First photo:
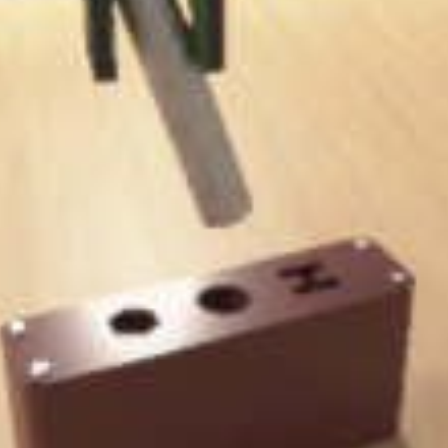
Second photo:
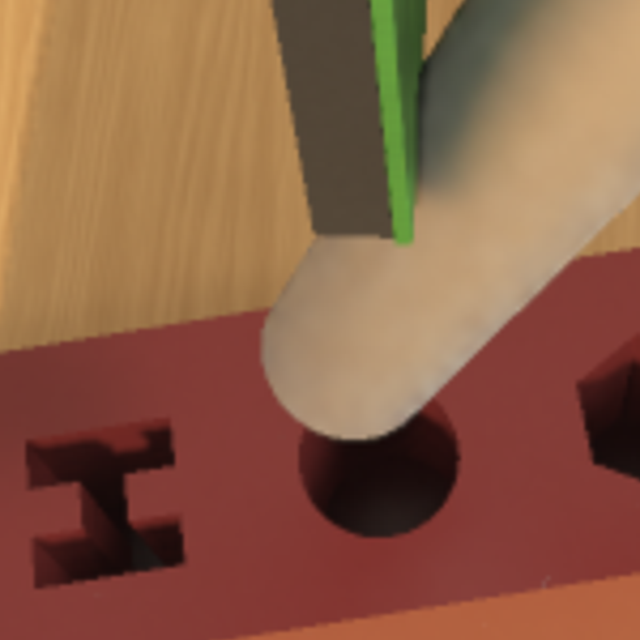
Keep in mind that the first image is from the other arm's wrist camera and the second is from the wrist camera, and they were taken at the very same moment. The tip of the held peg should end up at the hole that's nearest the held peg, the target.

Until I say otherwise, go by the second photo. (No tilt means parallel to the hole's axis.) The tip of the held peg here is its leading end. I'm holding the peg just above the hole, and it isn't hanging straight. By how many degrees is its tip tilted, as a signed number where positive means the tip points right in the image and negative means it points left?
-16.5°
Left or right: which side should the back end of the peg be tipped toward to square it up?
Left
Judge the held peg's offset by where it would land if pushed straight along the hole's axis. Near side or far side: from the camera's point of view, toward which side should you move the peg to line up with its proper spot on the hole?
Near side
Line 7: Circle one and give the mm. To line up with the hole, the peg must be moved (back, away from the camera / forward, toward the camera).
Forward, toward the camera, 1 mm
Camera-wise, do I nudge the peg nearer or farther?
nearer
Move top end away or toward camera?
away
